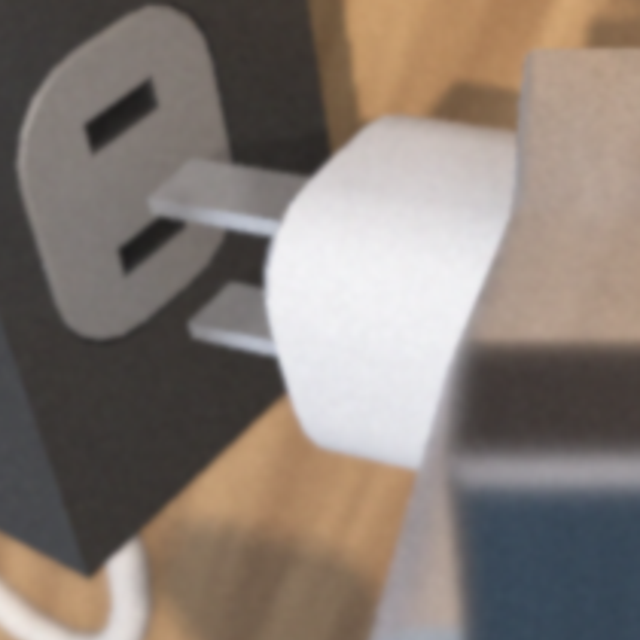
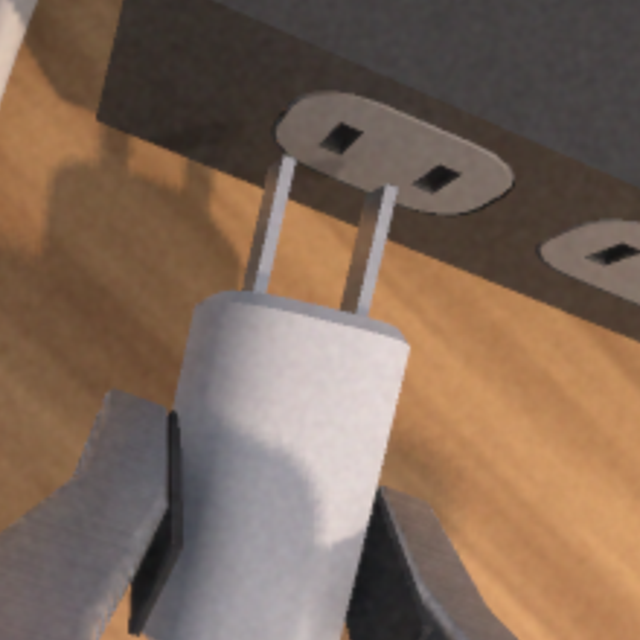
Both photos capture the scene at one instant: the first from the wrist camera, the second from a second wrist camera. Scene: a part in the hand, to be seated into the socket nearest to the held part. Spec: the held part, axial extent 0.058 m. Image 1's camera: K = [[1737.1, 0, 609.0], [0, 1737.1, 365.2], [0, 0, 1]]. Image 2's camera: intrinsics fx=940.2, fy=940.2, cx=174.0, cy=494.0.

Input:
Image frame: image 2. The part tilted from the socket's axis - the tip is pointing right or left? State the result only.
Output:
Left

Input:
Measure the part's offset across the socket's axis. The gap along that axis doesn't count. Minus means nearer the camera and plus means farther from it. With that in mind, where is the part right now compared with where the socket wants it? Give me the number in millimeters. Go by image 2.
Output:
-1.4 mm

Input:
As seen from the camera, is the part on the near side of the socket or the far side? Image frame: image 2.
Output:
near

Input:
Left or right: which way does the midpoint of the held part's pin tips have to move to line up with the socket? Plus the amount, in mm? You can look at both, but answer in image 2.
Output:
Right, 5.7 mm

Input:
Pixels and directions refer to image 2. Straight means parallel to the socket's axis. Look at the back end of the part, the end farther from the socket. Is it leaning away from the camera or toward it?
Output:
Away

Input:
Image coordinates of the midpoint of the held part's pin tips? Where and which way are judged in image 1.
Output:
(189, 248)

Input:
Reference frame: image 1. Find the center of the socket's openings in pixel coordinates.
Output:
(137, 178)

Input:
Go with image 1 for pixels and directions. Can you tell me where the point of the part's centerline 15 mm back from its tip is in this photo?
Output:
(336, 276)

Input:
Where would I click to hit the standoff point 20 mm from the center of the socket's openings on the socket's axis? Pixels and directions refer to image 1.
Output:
(327, 255)

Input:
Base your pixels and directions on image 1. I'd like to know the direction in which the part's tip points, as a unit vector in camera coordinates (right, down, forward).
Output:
[-0.90, -0.18, 0.40]

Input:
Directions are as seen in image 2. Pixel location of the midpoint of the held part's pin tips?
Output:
(333, 174)

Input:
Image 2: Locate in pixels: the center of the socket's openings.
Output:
(388, 159)

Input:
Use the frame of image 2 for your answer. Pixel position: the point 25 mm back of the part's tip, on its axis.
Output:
(285, 382)

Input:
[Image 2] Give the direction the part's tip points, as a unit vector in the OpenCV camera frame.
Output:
[0.21, -0.97, -0.10]

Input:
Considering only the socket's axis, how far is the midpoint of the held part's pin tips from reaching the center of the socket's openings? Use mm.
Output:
4.2 mm

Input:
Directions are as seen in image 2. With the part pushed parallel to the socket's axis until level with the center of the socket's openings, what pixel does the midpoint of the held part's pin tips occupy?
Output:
(344, 141)

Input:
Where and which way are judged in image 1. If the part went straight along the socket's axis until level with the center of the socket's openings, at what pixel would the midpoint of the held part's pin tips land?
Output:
(152, 233)

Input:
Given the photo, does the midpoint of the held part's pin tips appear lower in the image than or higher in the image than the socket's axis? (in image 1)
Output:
Lower

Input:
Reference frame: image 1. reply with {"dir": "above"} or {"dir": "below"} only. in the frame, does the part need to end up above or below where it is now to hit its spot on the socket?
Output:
{"dir": "above"}
